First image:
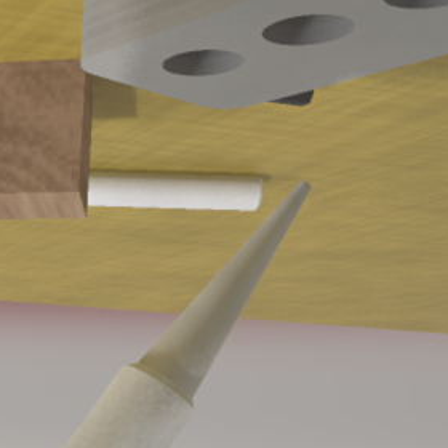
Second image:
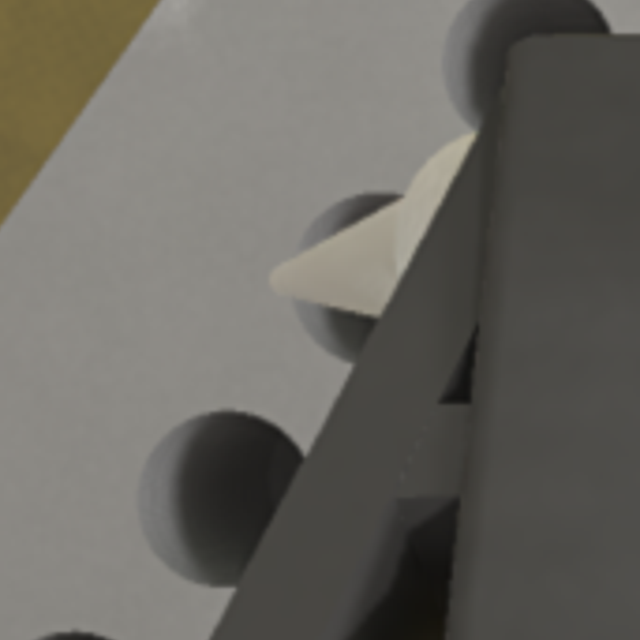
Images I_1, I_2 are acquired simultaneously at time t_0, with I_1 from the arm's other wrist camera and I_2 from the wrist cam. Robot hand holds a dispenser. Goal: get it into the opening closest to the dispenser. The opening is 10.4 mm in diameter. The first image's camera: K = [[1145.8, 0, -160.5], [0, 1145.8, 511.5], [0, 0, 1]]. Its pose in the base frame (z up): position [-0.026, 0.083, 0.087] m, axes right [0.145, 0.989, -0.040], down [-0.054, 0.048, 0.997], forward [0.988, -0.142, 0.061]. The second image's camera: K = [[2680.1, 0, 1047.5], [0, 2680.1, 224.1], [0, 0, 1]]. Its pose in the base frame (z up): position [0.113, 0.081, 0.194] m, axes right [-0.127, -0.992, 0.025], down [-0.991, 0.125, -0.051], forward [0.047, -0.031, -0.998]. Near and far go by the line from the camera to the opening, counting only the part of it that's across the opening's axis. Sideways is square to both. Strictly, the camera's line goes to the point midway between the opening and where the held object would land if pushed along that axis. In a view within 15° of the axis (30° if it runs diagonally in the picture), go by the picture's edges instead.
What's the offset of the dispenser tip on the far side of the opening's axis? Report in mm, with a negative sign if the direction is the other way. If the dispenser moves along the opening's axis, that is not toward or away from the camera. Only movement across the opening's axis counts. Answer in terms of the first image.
-0.3

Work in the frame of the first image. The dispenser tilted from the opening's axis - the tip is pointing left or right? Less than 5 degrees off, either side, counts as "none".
right

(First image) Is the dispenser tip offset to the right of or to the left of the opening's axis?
right
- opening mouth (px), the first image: (307, 30)
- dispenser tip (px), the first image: (306, 184)
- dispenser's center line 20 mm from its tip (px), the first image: (207, 321)
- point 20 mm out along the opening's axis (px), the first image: (297, 198)
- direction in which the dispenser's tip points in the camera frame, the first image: [0.57, -0.82, -0.08]
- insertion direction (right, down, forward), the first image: [0.04, -1.00, -0.06]
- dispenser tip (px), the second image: (284, 280)
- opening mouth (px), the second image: (379, 279)
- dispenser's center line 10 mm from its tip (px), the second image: (350, 271)
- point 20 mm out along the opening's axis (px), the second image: (292, 268)
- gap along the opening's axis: 18.4 mm
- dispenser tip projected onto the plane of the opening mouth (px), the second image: (365, 289)
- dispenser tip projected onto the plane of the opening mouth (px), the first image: (316, 28)

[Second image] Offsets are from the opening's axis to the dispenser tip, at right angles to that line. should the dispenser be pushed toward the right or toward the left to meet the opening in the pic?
toward the right

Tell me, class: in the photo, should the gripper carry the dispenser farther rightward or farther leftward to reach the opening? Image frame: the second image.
It should carry it farther rightward.
